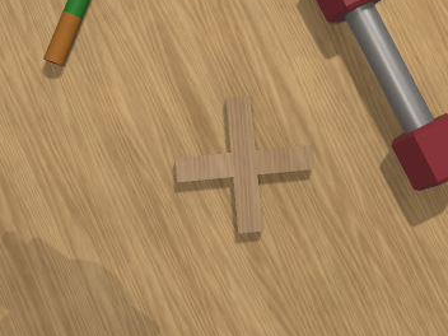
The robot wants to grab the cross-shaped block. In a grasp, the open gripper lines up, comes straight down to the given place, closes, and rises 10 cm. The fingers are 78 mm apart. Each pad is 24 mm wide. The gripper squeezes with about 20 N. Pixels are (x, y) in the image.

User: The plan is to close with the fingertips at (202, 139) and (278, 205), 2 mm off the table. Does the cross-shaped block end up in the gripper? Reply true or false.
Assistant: true
